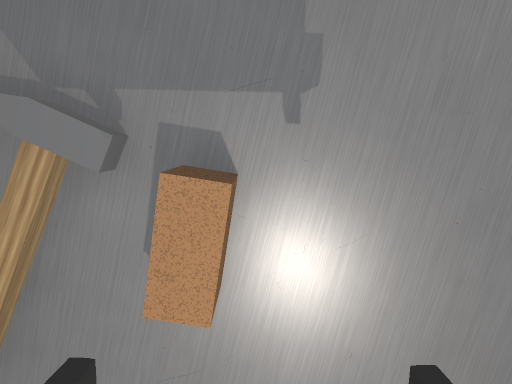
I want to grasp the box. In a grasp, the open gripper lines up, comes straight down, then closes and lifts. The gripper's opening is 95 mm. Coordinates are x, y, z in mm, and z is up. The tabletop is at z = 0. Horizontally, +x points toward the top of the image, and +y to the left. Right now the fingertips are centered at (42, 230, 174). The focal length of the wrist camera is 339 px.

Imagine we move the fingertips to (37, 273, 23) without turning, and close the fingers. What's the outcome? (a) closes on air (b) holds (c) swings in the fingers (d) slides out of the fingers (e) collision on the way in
b
